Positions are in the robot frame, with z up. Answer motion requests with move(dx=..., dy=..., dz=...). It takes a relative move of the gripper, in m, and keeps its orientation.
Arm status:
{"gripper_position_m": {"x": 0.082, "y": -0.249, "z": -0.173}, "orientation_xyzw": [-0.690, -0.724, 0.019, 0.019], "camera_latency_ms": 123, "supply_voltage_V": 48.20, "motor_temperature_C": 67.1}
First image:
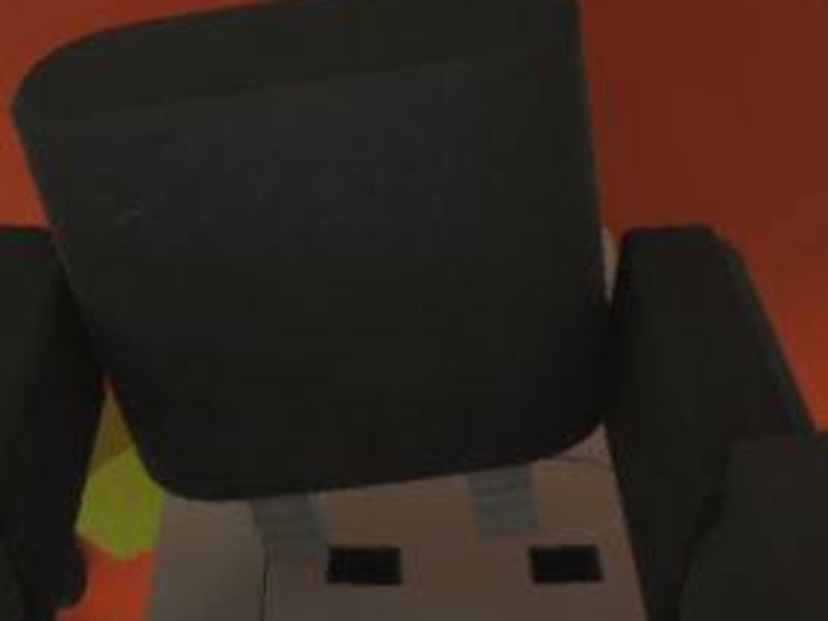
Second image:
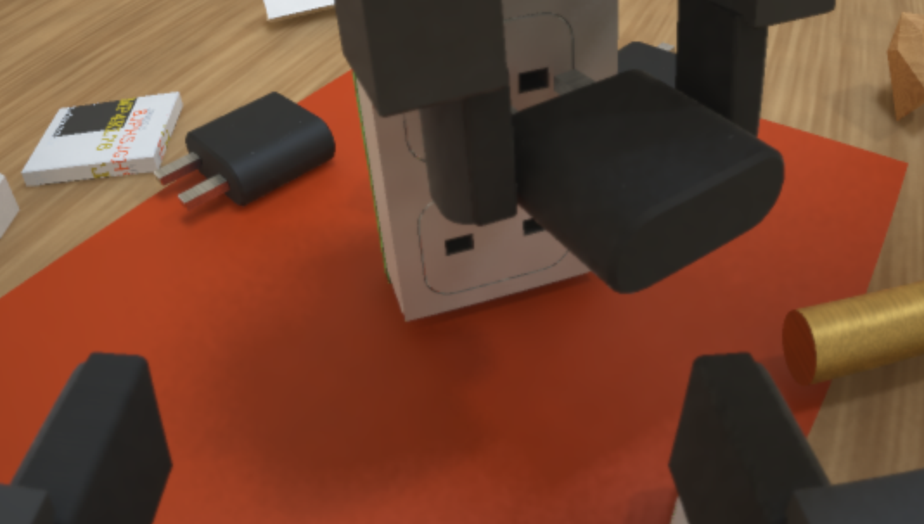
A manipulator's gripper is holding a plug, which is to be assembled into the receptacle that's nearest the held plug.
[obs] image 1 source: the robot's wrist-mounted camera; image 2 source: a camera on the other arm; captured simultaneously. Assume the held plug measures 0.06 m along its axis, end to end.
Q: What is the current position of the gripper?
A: {"x": 0.082, "y": -0.249, "z": -0.173}

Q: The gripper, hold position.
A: move(dx=0.000, dy=0.000, dz=0.000)
